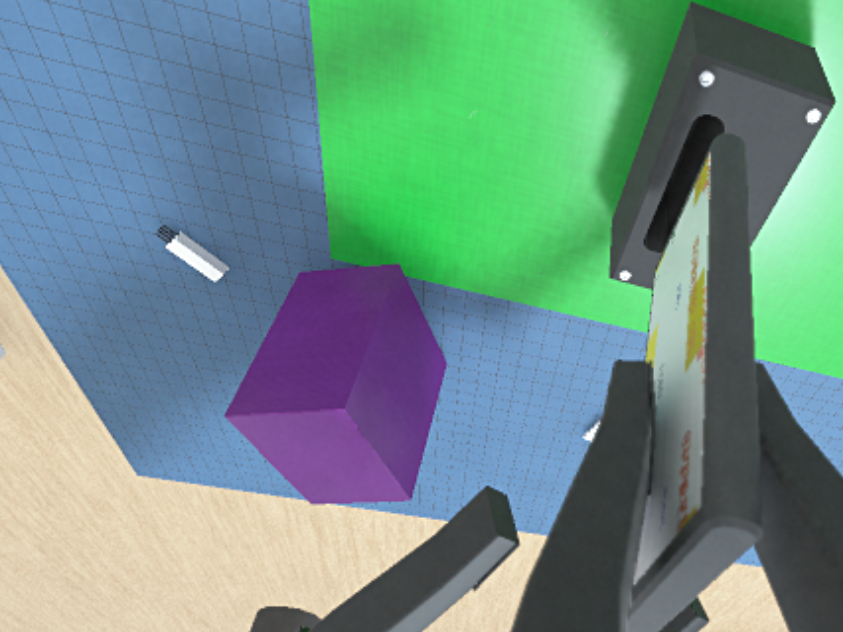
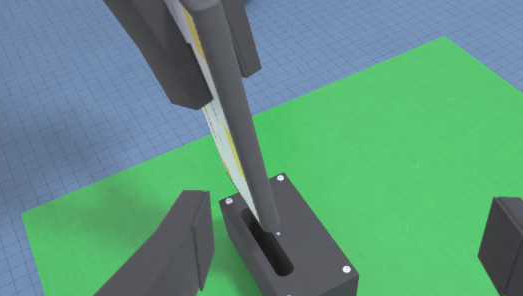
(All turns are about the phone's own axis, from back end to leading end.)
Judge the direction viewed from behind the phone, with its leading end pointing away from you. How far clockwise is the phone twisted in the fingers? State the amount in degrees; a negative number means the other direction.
16.8

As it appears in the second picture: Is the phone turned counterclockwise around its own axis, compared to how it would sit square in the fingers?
no
